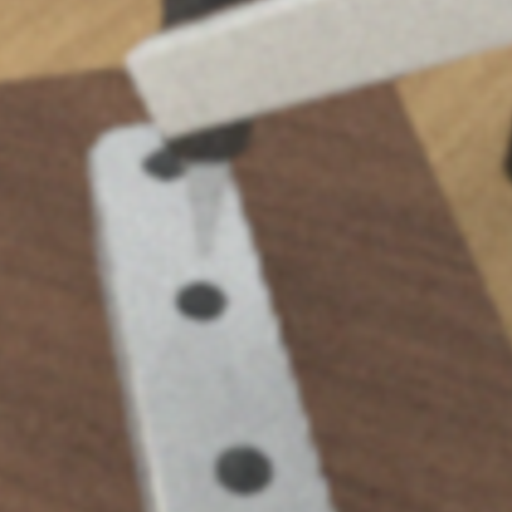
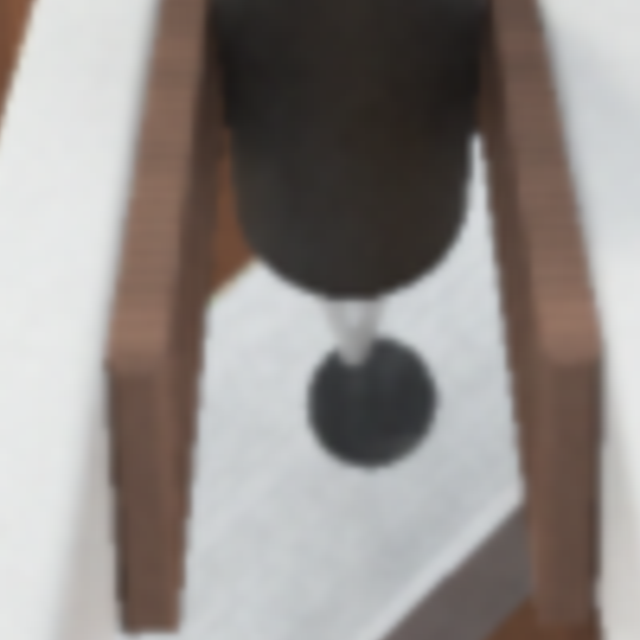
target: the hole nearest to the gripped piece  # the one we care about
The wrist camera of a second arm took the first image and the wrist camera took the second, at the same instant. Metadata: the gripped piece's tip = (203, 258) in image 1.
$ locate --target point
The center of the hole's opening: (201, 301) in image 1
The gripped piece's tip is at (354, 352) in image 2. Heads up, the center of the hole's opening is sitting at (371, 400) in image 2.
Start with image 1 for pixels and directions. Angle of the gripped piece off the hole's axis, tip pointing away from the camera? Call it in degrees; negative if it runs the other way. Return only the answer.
-7
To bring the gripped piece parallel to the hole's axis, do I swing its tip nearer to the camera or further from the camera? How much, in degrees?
7° further
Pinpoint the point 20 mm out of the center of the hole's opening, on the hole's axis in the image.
(203, 216)
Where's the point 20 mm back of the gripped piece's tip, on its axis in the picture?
(206, 156)
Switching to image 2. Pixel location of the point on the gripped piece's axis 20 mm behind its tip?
(352, 214)
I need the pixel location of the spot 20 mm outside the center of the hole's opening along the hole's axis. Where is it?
(336, 295)
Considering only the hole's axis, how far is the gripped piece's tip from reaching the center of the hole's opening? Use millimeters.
10.5 mm
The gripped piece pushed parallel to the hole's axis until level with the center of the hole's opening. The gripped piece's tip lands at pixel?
(371, 404)
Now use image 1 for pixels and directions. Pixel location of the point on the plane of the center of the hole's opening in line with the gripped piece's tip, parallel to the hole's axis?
(202, 301)
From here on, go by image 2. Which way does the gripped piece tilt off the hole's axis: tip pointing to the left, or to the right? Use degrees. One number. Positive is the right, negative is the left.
-7
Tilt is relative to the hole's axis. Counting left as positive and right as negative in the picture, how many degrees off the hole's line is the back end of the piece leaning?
-7°
